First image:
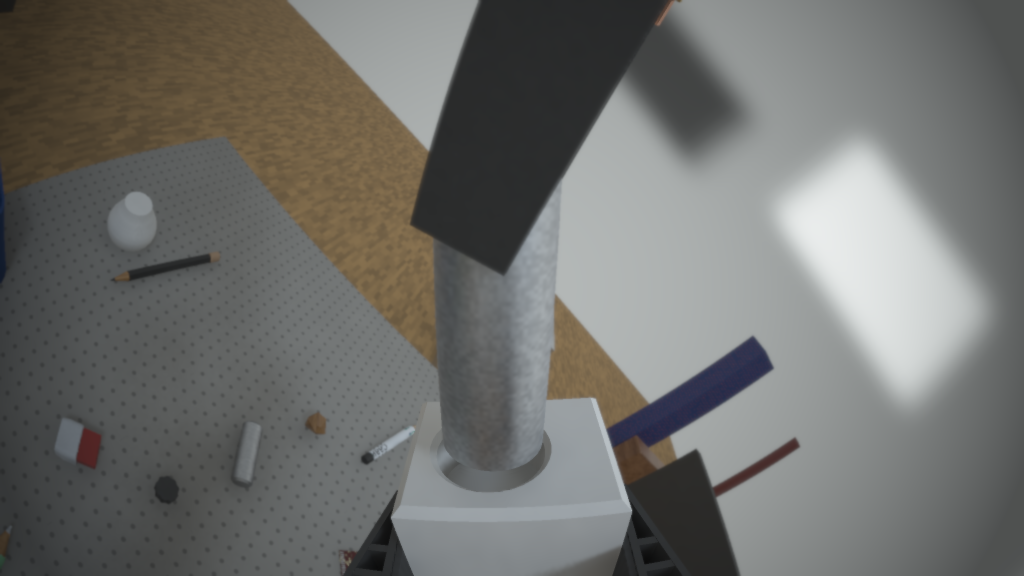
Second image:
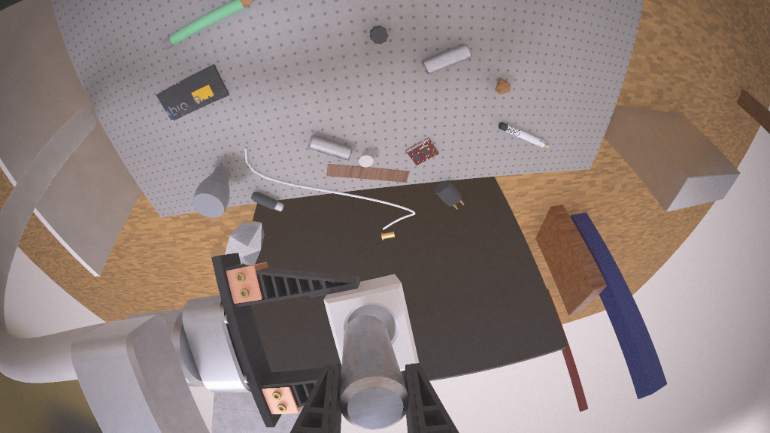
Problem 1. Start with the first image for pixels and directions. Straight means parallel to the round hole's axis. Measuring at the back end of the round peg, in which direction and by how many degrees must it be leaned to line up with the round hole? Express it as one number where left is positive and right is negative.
+3°

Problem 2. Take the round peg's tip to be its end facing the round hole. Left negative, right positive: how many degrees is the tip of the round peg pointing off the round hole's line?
-3°

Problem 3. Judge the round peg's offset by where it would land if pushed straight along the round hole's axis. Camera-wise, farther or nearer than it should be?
Nearer
